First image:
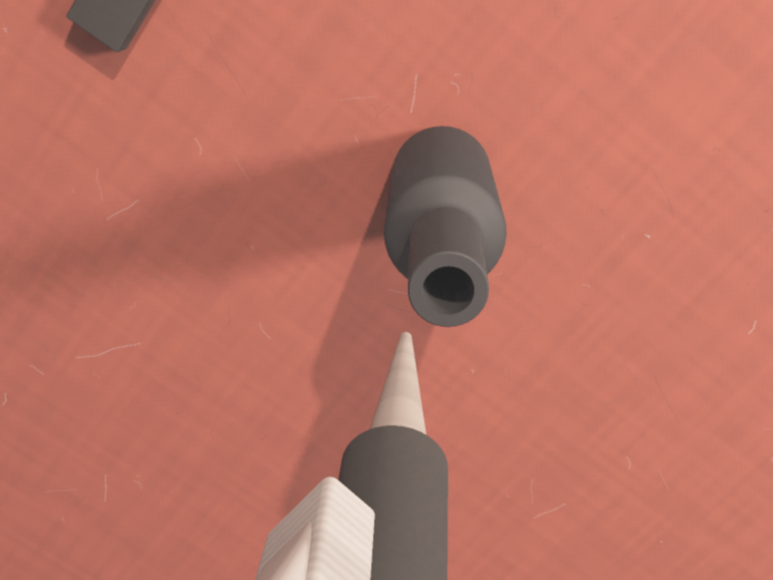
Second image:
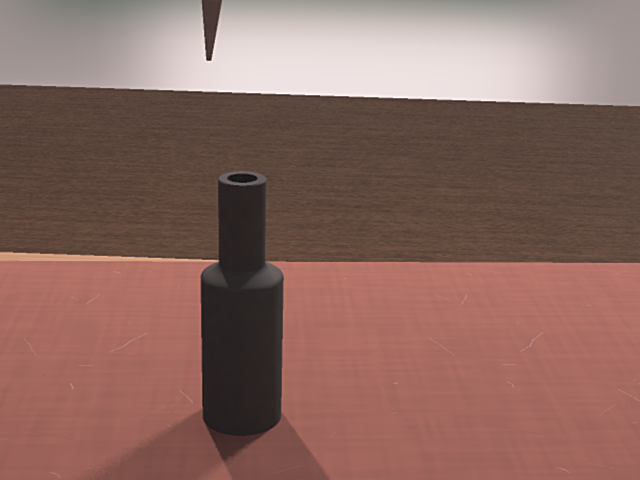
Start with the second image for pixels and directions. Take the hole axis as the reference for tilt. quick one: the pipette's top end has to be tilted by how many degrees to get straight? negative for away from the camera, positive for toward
-7°
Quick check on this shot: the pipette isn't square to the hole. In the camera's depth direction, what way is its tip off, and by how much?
Away from the camera, 7°
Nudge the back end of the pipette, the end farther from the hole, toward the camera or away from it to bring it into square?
Away from it
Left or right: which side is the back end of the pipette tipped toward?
Right
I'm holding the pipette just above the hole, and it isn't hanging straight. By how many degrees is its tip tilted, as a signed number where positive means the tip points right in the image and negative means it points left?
-3°
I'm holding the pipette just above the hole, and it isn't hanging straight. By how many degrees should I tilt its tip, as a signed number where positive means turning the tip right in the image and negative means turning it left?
3°
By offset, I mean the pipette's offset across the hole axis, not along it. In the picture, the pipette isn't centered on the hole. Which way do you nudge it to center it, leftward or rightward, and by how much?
Rightward, 11.6 mm
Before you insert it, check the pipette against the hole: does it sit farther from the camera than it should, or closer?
Farther
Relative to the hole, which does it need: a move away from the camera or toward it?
toward
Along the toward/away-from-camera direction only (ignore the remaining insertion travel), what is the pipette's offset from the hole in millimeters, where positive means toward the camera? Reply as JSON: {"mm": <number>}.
{"mm": -1.8}
